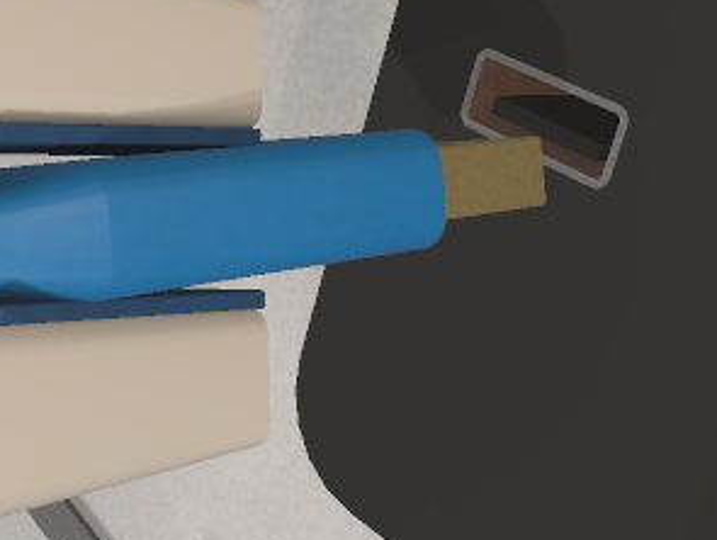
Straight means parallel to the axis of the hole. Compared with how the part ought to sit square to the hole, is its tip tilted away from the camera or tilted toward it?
Toward it

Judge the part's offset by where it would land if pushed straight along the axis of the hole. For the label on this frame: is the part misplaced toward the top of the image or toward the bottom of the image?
Bottom

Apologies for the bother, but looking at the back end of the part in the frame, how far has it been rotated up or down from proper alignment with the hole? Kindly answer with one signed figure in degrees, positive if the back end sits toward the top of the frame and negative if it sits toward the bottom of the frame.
-3°

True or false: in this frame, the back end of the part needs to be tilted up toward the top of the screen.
True

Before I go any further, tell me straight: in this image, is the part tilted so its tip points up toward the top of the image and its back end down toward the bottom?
Yes

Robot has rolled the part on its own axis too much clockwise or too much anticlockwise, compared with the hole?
anticlockwise

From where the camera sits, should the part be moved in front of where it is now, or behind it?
behind

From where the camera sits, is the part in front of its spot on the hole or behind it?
in front

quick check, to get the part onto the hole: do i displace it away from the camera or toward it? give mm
away from the camera, 1 mm
